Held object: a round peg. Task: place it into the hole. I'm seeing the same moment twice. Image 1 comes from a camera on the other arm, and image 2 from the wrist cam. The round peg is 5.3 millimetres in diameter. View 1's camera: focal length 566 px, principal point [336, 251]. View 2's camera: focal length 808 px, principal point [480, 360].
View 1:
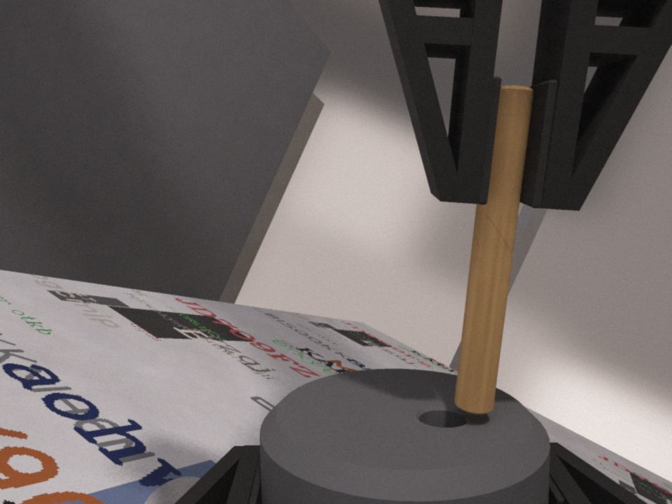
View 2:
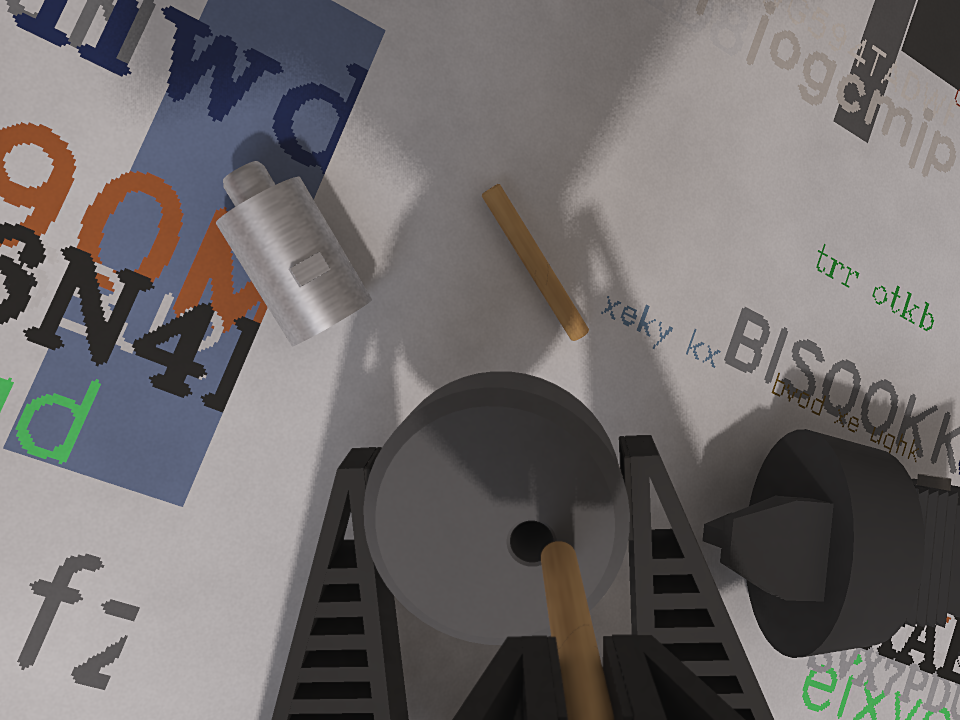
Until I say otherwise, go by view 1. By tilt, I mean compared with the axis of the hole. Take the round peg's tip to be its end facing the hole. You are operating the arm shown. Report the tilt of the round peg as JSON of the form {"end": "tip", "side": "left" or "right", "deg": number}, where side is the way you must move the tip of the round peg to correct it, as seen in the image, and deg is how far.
{"end": "tip", "side": "right", "deg": 5.2}
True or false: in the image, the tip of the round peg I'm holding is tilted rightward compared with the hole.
False
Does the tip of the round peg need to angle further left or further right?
Further right
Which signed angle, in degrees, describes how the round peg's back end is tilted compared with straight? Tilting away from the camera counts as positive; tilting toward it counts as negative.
-4.0°
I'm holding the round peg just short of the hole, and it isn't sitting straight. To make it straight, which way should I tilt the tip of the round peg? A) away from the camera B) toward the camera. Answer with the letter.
B
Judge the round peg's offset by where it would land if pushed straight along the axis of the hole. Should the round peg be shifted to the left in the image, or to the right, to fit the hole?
It should be shifted to the left.
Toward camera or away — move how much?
0.7 mm away from the camera.
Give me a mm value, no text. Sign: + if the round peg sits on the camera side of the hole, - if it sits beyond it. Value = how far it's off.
0.7
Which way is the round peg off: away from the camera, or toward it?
toward
